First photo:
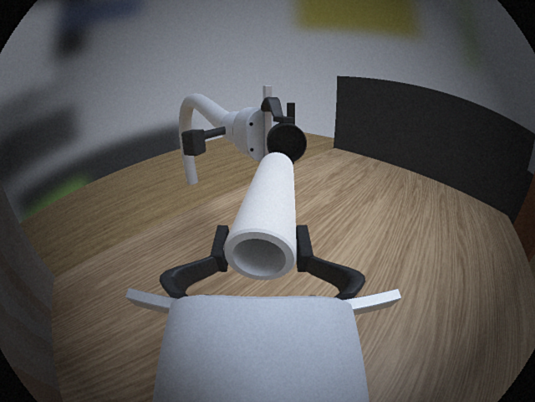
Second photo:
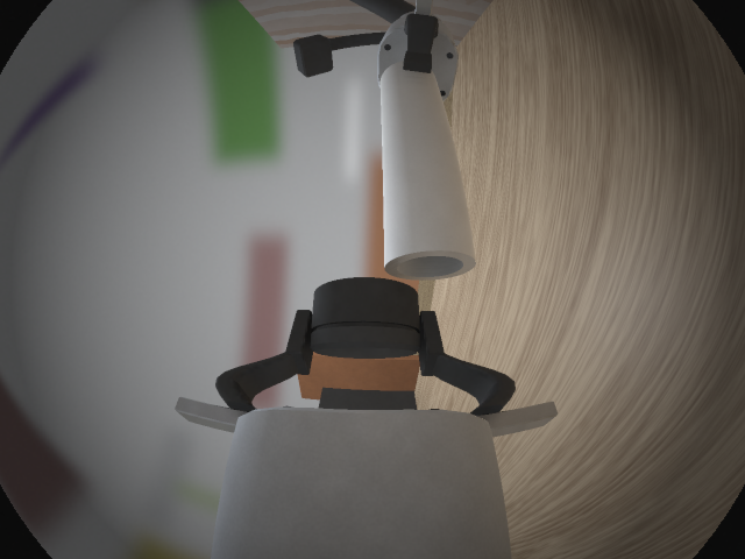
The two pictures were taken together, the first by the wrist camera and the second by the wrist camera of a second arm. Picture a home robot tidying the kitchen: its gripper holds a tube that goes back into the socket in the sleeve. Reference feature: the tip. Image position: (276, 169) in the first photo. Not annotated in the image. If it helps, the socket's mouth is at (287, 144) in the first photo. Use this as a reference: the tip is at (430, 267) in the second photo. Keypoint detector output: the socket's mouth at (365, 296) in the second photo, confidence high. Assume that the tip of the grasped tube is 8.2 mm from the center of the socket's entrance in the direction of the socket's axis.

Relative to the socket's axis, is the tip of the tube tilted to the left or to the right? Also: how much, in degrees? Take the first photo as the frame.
6° right

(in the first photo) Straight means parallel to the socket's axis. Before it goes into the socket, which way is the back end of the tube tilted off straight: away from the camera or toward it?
The back end is tilted 2° toward the camera.

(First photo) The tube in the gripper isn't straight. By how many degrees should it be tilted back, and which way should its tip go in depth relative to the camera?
2°, tip toward the camera

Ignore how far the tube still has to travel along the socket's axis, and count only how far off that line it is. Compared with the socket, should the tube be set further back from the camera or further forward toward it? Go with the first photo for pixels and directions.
Further forward

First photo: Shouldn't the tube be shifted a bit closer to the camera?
Yes
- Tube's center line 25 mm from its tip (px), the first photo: (274, 177)
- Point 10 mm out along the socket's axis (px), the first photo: (288, 146)
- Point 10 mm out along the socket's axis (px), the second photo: (366, 274)
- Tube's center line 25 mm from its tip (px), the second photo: (425, 212)
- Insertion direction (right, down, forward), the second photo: [0.00, 0.93, -0.38]
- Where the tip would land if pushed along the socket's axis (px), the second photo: (432, 287)
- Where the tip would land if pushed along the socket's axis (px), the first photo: (275, 166)
